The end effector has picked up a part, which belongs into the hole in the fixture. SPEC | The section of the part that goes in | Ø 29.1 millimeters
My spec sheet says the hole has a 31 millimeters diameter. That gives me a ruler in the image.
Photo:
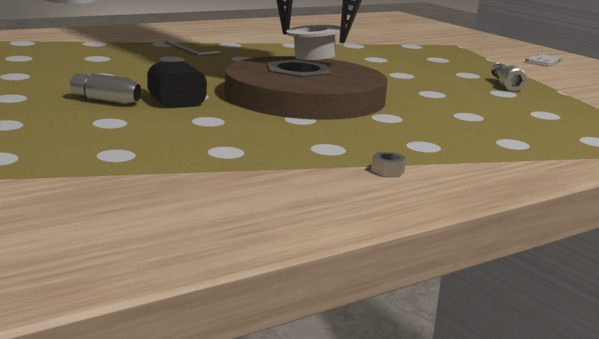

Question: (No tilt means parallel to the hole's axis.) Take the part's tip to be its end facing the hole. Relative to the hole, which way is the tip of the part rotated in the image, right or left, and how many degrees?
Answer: Right, 7 degrees
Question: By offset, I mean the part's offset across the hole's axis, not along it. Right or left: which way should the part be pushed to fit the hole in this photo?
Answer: It should be pushed to the left.
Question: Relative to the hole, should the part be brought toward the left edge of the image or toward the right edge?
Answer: It should be brought toward the left edge.
